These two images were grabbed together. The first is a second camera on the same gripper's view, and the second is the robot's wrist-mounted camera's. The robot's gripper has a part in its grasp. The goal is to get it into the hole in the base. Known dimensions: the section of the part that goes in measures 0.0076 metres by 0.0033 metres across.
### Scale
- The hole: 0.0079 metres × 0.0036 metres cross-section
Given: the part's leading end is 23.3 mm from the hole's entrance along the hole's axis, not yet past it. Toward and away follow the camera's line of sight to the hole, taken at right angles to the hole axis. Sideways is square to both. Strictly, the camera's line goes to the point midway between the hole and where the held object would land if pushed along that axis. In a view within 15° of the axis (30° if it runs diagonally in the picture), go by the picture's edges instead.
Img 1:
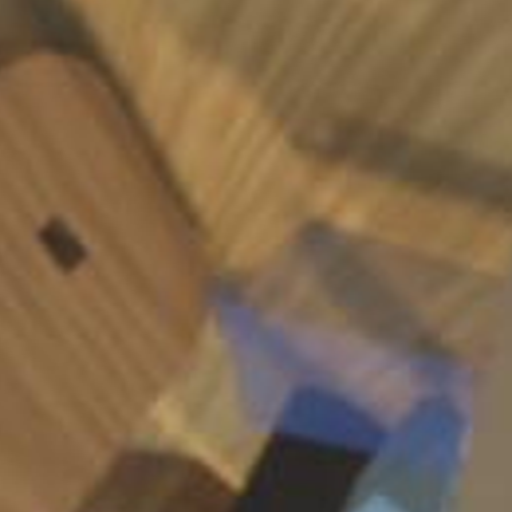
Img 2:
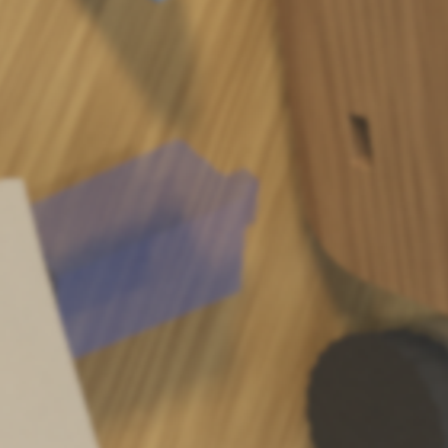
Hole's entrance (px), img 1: (64, 243)
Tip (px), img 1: (221, 301)
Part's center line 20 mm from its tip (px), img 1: (383, 345)
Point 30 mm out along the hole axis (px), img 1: (270, 319)
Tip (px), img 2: (249, 195)
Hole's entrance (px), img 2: (360, 141)
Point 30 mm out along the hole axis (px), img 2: (213, 213)
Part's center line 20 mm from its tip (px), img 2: (128, 247)
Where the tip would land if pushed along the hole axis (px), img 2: (360, 141)
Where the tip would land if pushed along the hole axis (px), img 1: (64, 244)
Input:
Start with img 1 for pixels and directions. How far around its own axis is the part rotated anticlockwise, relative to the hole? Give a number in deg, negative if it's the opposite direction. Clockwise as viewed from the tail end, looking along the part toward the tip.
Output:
-18
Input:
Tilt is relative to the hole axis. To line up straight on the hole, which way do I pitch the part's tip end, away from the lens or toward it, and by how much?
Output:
Away from the lens, 2°
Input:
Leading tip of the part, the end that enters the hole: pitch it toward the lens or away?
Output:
Away
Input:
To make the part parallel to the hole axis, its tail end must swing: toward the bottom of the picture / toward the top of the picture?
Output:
Down
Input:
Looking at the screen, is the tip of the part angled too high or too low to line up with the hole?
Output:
Too low
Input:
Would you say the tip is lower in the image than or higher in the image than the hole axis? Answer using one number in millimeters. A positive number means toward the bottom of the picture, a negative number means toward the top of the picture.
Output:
0
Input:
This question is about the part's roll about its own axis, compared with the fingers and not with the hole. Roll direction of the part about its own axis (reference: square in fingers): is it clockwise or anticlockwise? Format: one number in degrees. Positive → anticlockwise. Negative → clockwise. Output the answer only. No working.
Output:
0
